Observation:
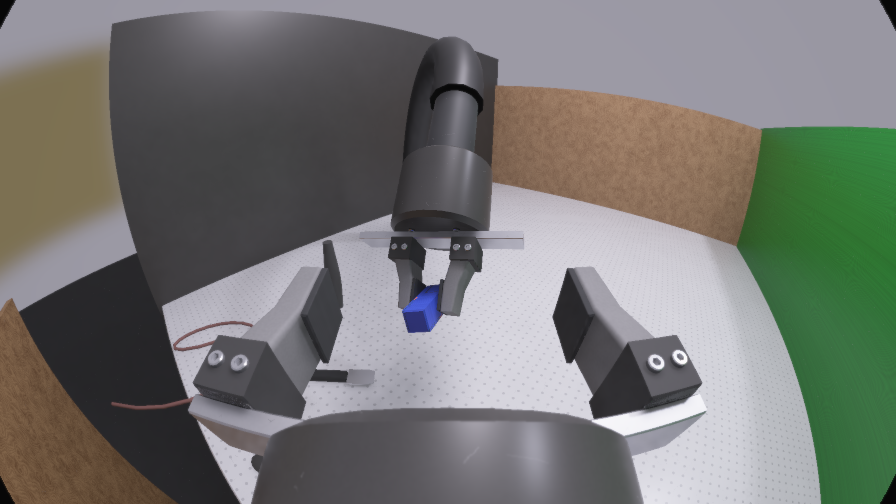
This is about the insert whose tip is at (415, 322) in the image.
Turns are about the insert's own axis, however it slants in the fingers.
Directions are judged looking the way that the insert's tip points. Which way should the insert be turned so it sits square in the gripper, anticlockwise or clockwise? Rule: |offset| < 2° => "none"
Anticlockwise
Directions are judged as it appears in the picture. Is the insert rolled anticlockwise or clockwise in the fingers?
Anticlockwise
